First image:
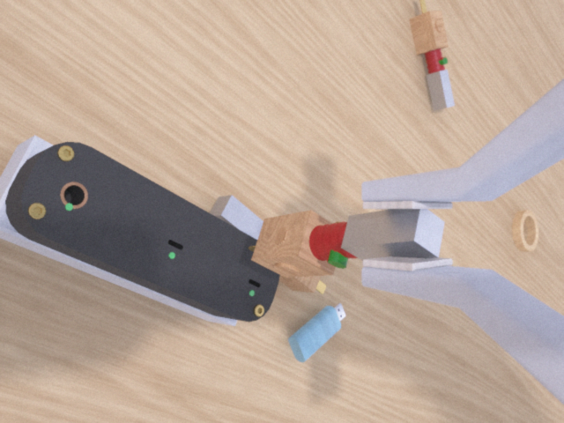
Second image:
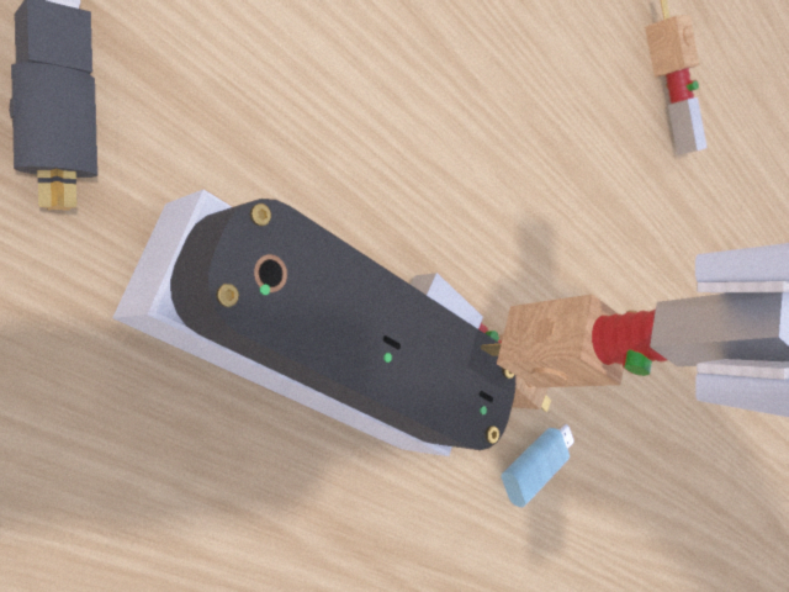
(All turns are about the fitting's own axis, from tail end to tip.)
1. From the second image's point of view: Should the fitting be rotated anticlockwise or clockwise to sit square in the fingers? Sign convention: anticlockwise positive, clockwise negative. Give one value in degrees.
26
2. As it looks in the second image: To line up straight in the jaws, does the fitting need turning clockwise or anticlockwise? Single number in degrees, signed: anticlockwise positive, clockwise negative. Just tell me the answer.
26
